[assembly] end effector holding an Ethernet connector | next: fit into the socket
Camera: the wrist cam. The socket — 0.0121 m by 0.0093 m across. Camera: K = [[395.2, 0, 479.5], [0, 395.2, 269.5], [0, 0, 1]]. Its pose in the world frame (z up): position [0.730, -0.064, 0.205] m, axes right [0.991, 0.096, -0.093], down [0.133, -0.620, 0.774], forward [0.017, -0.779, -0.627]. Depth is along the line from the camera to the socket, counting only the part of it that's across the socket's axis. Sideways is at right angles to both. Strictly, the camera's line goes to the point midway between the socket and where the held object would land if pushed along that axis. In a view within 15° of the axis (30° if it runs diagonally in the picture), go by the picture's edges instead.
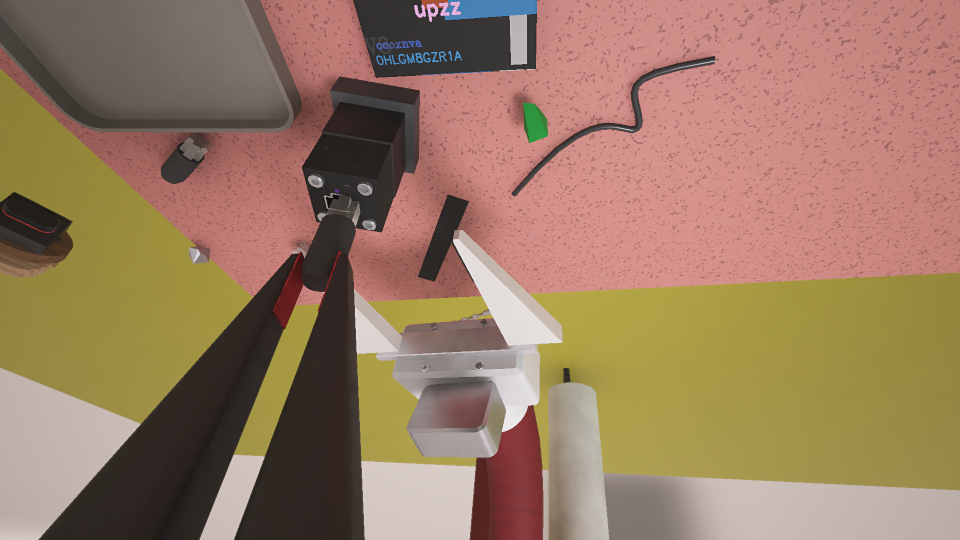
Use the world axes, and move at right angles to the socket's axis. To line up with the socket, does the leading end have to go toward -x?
yes
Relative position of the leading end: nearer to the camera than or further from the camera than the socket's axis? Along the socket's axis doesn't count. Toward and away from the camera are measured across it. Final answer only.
nearer
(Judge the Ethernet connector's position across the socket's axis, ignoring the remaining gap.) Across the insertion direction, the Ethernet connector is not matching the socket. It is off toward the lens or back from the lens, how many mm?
Toward the lens, 2 mm.
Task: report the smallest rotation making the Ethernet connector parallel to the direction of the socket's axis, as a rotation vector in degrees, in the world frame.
[5, -5, 0]
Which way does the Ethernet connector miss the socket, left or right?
right
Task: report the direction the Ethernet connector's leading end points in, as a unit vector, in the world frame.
[-0.08, -0.10, -0.99]
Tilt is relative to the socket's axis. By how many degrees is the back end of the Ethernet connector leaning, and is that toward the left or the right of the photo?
1.9°, toward the right.
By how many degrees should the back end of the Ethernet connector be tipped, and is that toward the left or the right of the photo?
1.9°, toward the left.
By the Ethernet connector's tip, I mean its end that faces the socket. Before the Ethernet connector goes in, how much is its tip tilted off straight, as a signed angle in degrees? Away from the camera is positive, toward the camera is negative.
+7.0°
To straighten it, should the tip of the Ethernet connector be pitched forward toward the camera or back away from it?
The tip should be pitched forward toward the camera.
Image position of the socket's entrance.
(339, 204)
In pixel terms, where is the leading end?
(347, 205)
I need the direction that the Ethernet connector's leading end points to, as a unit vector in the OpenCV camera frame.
[0.00, -0.72, 0.69]
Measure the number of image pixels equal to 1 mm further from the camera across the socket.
1.4
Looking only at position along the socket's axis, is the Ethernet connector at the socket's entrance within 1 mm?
yes
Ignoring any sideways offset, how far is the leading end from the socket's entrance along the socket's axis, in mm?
1 mm
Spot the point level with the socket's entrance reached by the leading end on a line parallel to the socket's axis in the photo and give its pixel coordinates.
(347, 204)
